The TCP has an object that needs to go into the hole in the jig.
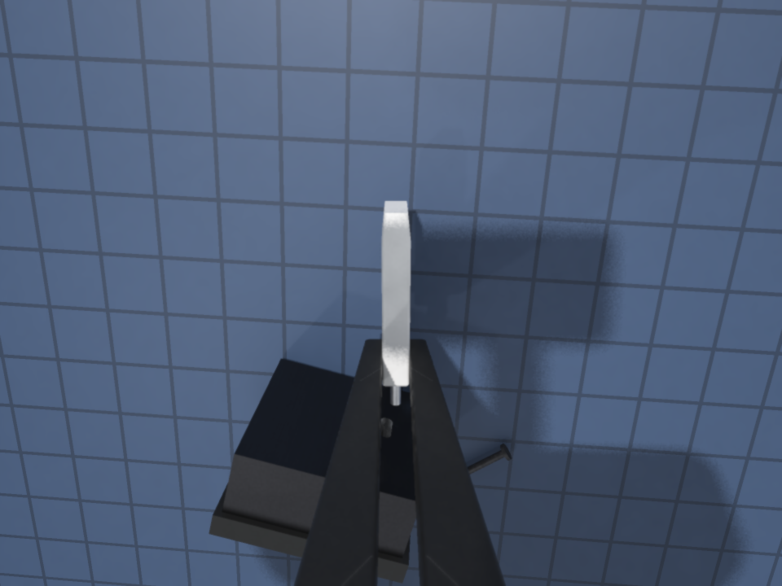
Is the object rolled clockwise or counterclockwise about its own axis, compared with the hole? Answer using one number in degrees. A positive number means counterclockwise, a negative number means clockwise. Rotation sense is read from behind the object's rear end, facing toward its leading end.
4
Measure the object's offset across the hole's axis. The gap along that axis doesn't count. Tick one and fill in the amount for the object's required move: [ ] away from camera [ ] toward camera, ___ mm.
Away from camera, 2.5 mm
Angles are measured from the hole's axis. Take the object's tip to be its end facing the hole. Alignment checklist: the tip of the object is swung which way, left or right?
right
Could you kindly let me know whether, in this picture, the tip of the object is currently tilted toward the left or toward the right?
The tip is tilted toward the right.
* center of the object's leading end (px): (395, 397)
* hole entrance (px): (385, 427)
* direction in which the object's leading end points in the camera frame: [0.00, 0.94, 0.35]
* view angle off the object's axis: 60°
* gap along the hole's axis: 10.5 mm
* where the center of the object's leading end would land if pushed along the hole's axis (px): (384, 432)
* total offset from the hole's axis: 2.5 mm
